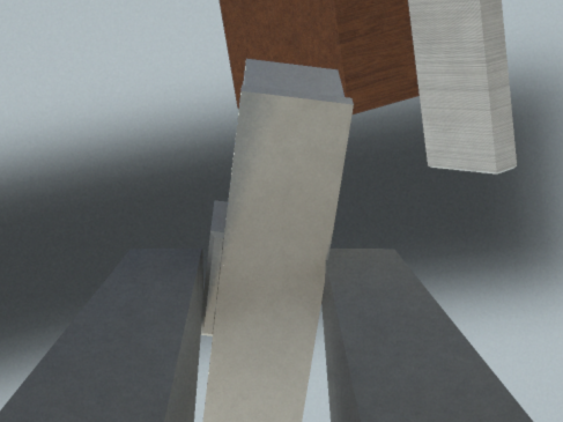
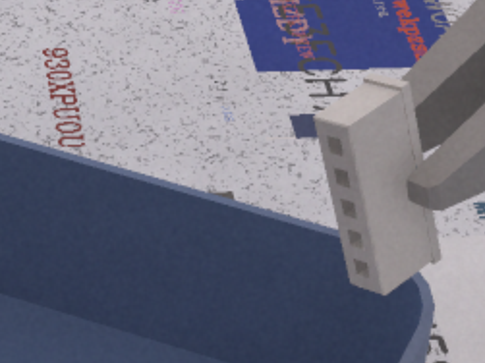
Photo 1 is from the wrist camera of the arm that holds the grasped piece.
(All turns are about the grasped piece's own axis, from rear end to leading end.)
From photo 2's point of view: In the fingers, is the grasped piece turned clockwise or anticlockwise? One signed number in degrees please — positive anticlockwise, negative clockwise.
7
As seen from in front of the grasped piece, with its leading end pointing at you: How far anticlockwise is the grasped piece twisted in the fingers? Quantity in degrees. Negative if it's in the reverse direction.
7
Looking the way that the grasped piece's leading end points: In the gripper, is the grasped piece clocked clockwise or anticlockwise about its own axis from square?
Clockwise
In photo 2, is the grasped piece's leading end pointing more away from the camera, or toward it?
Toward
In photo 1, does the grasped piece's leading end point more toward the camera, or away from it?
Away
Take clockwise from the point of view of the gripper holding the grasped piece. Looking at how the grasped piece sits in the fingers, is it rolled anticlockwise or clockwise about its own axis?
Clockwise
